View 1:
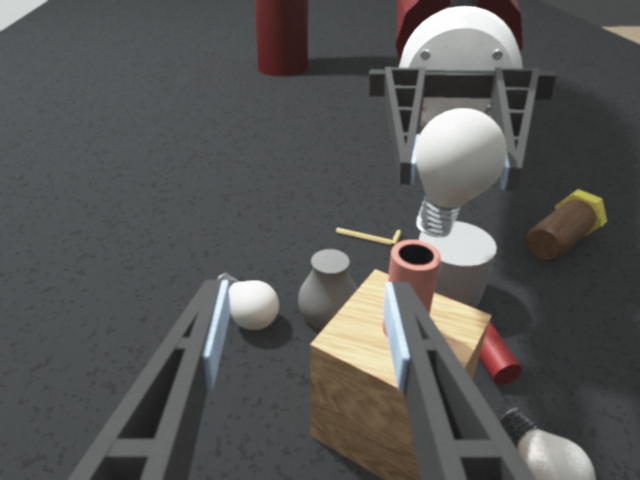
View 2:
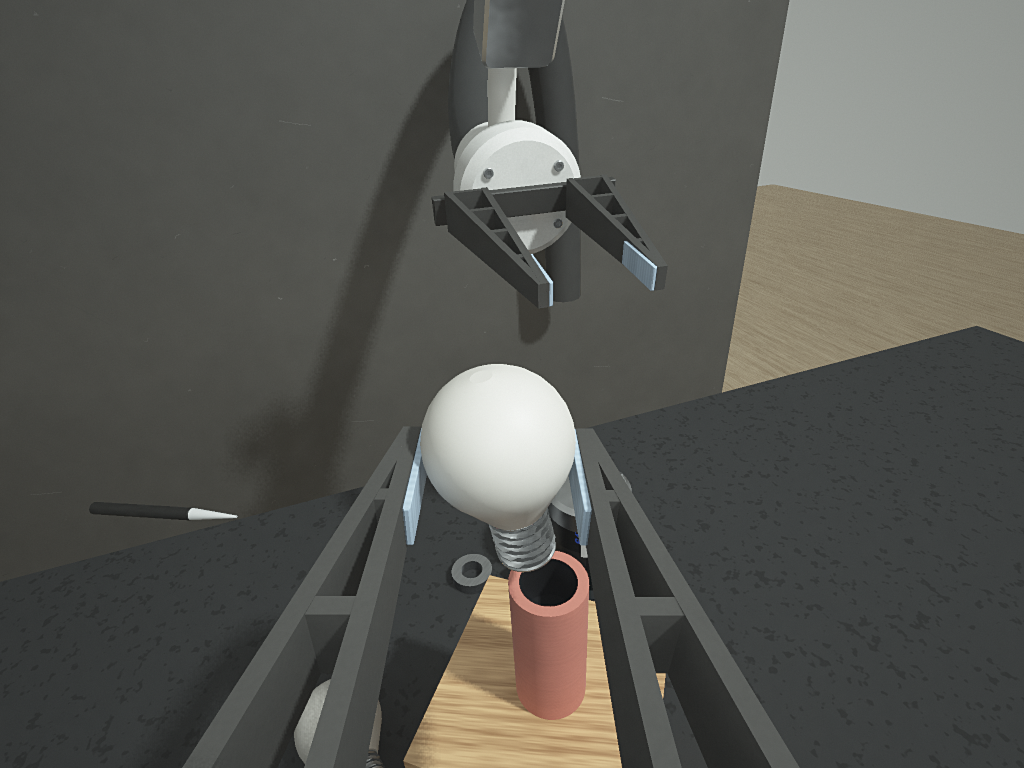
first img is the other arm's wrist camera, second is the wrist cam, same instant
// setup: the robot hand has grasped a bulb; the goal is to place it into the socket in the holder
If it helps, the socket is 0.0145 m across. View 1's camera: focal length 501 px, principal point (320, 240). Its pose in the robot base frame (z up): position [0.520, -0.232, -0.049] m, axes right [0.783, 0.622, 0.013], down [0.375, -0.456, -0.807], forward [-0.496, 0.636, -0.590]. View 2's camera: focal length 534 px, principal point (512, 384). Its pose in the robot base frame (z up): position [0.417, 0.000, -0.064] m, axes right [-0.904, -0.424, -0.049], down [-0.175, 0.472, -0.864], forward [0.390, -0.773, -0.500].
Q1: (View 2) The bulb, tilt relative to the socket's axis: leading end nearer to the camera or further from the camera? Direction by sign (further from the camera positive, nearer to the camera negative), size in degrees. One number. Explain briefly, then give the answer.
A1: Leading end at (527, 549)
30 mm back along its center line: (500, 448)
If it were straight, that would be at (522, 444)
The difference has a component of 2.3 px nearer to the camera
At about 2.97 px/mm, that's 2.3 / 2.97 = 0.8 mm
Its tail end leans asin(0.8 / 30) = 2° that way, so its leading end points further from the camera
Answer: 2
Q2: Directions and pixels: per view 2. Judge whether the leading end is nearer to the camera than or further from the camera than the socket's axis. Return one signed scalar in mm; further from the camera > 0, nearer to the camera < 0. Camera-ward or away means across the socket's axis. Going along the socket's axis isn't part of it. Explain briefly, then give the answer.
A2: View 2: leading end at (527, 549), socket at (548, 581)
View 1: leading end at (433, 227), socket at (416, 254)
Let g be the gap along the axis, d the offset away from view 2's camera, and s the offset to the right in view 2
s ≈ -4.8 mm
In view 2 it looks 7.0 mm out along the axis: 0.64 g + 0.77 d + 0.02 s = 7.0
In view 1 it looks 11.2 mm out along the axis: 0.8 g - 0.6 d = 11.2
Solving: g = 12.9 mm, d = -1.5 mm
Answer: -1.5
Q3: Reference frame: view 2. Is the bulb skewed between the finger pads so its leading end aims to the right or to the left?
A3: Right
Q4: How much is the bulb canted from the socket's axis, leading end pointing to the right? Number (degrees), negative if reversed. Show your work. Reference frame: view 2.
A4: Leading end at (527, 549)
30 mm back along its center line: (500, 448)
If it were straight, that would be at (522, 444)
The difference has a component of 21.7 px to the left
At about 4.93 px/mm, that's 21.7 / 4.93 = 4.4 mm
Its tail end leans asin(4.4 / 30) = 8° that way, so its leading end points to the right
Answer: 8
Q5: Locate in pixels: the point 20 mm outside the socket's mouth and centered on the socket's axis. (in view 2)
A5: (547, 521)
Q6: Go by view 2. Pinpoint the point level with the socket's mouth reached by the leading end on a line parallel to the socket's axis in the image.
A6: (529, 586)
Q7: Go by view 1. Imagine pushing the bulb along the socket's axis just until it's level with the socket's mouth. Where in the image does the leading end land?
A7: (428, 254)
